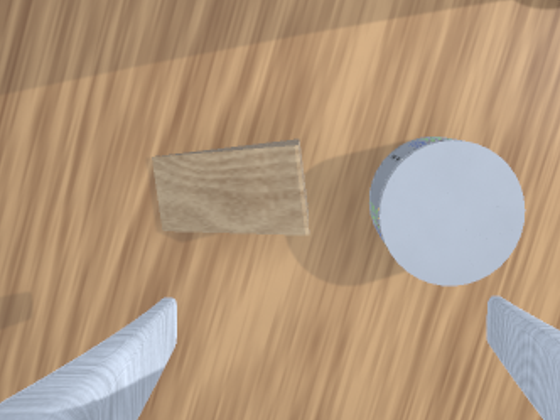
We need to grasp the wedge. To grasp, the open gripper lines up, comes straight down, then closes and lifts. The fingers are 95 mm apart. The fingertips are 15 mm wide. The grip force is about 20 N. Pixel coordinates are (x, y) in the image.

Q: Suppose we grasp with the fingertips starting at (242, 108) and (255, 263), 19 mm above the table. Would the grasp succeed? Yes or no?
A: Yes
